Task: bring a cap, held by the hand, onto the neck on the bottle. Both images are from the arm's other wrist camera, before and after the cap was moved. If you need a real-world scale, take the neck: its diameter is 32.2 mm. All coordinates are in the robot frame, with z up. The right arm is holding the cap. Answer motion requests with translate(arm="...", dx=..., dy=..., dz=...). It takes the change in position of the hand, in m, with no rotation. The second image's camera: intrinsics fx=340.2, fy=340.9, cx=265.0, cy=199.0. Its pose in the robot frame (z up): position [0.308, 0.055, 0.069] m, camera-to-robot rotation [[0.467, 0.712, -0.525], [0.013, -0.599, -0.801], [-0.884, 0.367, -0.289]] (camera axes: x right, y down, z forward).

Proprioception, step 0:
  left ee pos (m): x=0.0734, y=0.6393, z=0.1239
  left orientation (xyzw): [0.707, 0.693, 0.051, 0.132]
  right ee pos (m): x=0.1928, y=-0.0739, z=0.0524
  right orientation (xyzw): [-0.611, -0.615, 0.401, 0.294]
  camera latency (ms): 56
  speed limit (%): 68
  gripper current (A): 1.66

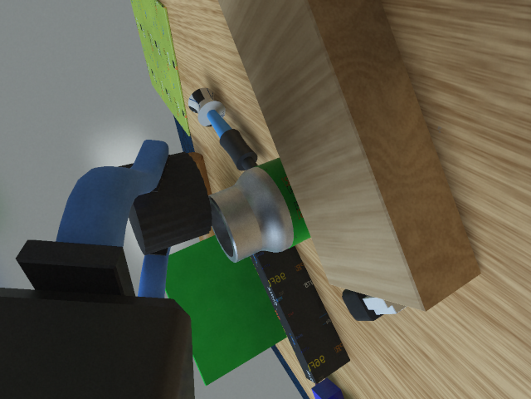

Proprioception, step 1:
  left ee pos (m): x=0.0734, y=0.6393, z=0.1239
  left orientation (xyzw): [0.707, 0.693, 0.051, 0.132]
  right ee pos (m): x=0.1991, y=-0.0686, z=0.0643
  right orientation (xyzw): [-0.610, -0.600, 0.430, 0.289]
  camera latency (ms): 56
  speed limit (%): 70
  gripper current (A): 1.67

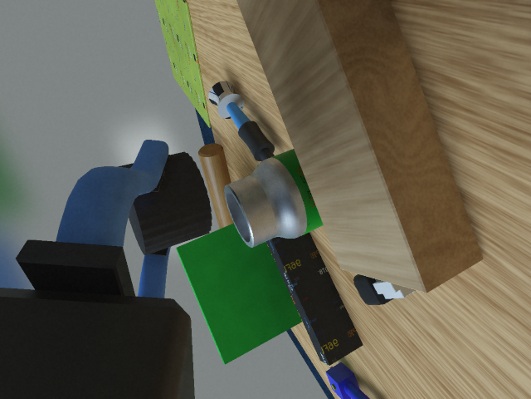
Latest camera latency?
56 ms
